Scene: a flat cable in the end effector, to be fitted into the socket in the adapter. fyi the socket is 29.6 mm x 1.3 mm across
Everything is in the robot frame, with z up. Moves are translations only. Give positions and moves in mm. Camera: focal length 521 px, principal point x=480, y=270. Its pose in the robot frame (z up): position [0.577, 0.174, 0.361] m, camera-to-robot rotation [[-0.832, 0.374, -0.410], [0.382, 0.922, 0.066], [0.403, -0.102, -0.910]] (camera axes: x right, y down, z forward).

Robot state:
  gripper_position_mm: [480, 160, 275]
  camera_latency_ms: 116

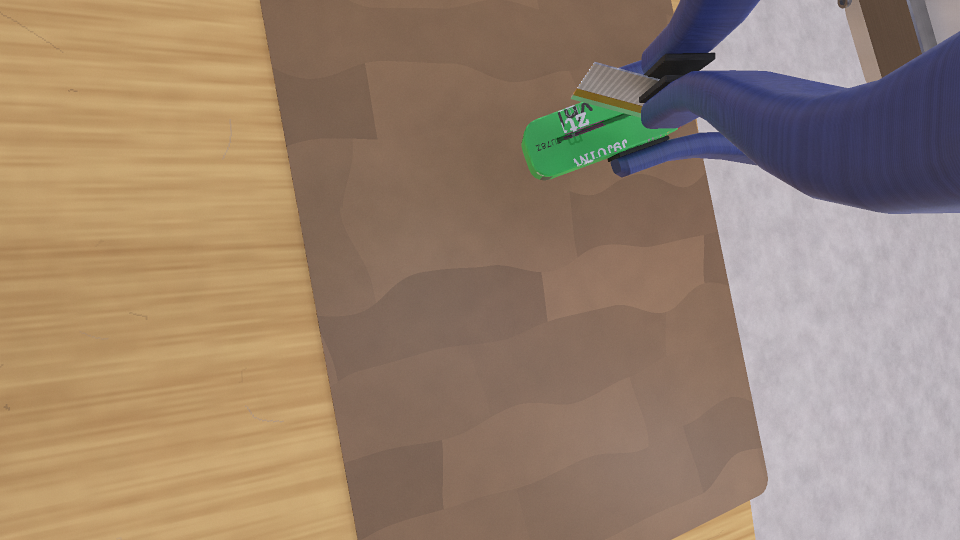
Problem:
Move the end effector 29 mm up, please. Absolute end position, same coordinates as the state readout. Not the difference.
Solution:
[480, 160, 304]
